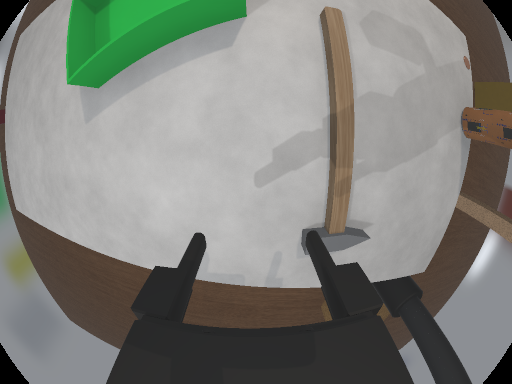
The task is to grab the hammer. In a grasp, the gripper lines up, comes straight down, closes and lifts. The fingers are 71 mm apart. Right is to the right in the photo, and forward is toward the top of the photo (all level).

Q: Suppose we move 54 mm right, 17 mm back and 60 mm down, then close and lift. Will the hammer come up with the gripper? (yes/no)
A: no

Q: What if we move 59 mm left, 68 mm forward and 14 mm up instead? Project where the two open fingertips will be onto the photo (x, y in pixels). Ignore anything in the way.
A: (108, 152) and (209, 140)

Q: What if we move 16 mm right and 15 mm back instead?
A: (229, 257) and (322, 253)
